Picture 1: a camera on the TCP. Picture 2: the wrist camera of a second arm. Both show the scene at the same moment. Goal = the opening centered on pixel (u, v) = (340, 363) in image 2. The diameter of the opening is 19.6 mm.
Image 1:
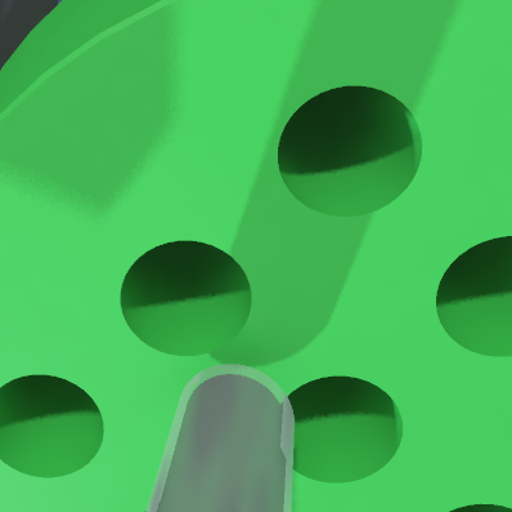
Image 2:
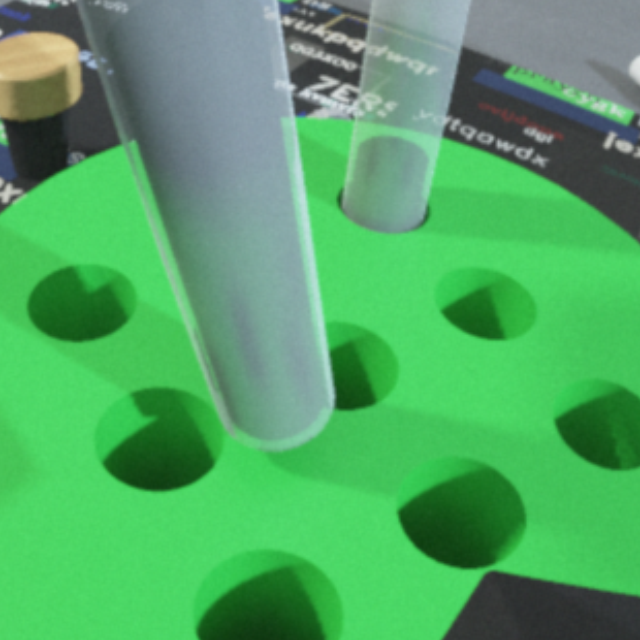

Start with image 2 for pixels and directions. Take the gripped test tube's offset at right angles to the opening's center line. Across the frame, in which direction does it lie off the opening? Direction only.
left
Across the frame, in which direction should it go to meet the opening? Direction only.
right
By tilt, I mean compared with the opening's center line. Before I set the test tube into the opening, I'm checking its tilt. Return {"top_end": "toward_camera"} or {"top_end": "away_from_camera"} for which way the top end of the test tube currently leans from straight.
{"top_end": "toward_camera"}
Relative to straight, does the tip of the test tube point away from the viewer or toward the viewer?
away
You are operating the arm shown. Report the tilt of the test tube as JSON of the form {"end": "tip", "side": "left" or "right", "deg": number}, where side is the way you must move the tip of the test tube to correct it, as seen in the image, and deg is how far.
{"end": "tip", "side": "left", "deg": 10}
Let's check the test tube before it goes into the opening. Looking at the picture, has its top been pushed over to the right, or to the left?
Left
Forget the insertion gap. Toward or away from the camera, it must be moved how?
Away from the camera
